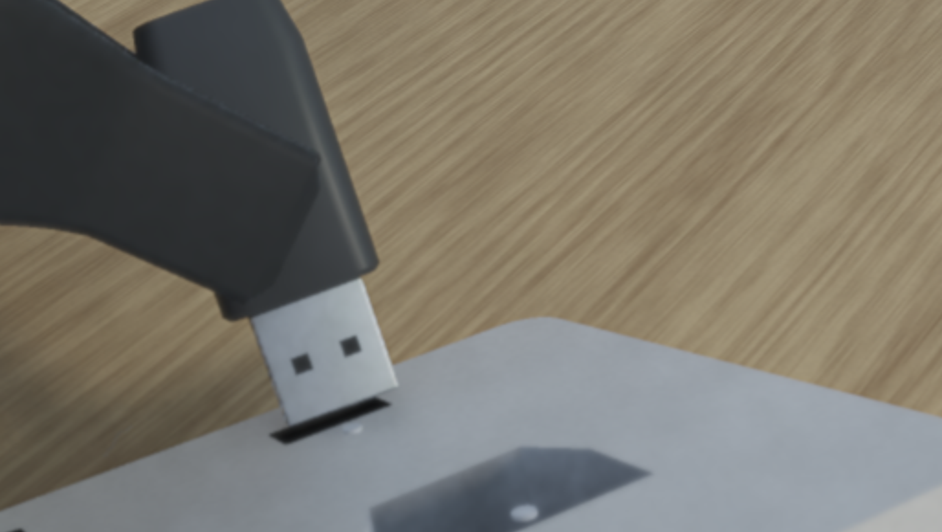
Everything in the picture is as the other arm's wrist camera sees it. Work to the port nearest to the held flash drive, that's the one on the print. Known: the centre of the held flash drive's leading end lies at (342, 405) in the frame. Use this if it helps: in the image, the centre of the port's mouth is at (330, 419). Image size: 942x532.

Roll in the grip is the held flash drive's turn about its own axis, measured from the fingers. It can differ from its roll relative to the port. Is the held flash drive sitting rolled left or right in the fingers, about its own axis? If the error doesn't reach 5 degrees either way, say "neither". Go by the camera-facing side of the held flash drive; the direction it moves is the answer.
neither

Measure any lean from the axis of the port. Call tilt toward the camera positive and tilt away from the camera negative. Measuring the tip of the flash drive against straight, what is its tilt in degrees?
+11°

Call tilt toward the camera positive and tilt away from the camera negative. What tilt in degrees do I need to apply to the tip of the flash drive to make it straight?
-11°

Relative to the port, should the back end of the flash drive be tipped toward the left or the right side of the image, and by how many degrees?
Toward the right side, 6 degrees

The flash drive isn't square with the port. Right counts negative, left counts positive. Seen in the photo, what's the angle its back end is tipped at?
6°

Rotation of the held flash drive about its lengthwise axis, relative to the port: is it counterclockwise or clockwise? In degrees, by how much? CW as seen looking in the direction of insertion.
Clockwise, 15 degrees

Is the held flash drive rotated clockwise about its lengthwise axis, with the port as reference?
Yes
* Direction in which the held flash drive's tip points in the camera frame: [0.33, 0.93, 0.18]
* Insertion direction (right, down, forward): [0.22, 0.90, 0.37]
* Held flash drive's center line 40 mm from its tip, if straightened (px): (248, 8)
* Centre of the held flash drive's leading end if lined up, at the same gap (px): (328, 410)
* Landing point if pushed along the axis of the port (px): (344, 415)
